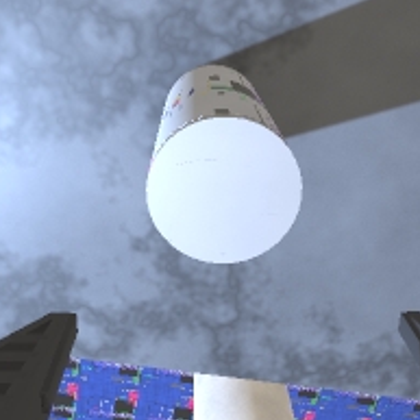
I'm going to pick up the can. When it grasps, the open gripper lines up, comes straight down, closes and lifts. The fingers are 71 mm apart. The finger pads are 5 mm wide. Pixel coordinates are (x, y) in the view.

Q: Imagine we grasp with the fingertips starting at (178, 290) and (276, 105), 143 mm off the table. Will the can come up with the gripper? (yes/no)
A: no
